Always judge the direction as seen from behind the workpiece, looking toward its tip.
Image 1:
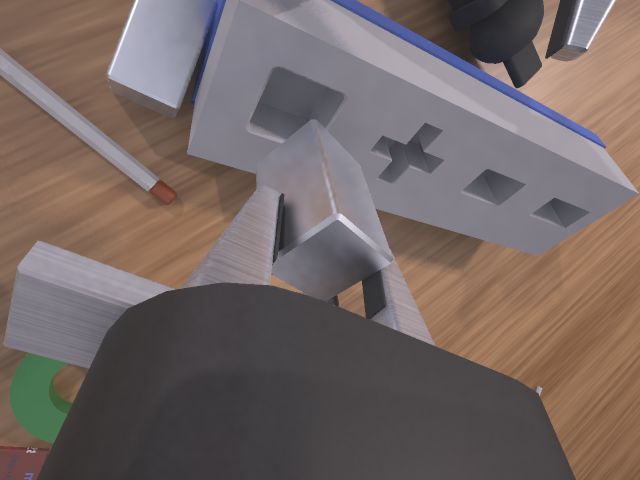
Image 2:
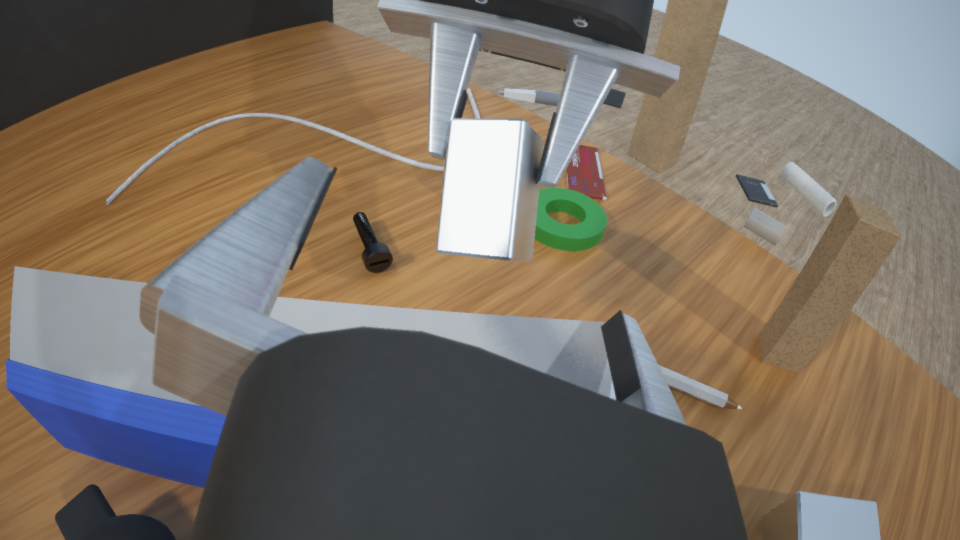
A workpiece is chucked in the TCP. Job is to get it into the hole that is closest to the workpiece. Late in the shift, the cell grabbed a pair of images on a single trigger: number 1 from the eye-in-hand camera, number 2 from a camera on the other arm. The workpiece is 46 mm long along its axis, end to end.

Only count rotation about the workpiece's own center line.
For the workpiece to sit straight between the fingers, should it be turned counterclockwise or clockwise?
Counterclockwise
